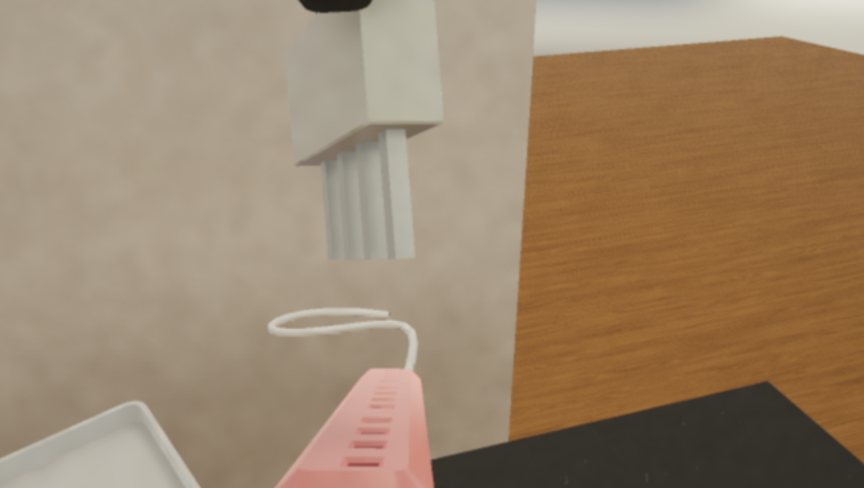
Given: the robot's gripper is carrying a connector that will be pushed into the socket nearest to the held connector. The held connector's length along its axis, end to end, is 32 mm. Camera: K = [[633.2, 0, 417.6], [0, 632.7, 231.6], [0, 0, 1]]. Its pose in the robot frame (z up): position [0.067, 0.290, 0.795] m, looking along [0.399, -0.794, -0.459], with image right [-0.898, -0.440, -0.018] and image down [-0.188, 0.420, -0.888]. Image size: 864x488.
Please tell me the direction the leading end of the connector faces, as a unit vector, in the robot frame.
[-0.26, 0.39, -0.88]
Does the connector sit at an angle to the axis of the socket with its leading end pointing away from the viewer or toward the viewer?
Away
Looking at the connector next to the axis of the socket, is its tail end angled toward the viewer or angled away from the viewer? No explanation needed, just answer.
Toward
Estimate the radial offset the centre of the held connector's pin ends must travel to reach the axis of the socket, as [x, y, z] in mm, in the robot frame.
[-4.3, 4.9, 4.3]
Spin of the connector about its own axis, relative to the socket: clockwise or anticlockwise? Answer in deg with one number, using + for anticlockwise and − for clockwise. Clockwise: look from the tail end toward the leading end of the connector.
24.0
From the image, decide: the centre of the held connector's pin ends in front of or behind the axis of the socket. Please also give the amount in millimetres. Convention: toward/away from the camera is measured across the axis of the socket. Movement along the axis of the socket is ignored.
7.8 mm behind
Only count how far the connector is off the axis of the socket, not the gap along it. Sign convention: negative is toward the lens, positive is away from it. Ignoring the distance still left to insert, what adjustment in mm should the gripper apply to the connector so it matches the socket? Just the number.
-7.8
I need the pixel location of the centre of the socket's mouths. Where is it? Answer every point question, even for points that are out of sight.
x=370, y=437
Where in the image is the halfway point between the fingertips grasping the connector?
x=346, y=58
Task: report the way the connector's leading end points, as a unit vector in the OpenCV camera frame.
[0.08, 1.00, -0.01]
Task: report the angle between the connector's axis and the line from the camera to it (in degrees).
88.7
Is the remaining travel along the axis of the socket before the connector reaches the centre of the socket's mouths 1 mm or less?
No
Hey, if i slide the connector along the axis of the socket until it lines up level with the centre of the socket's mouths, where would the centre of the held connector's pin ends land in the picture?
x=362, y=425
